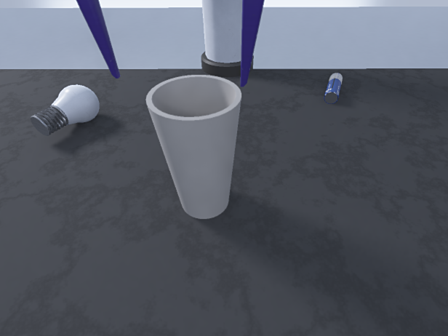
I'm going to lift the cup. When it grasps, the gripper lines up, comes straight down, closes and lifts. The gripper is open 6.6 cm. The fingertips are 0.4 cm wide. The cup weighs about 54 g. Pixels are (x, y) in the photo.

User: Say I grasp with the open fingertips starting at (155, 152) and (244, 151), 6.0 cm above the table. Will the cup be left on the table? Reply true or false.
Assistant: false
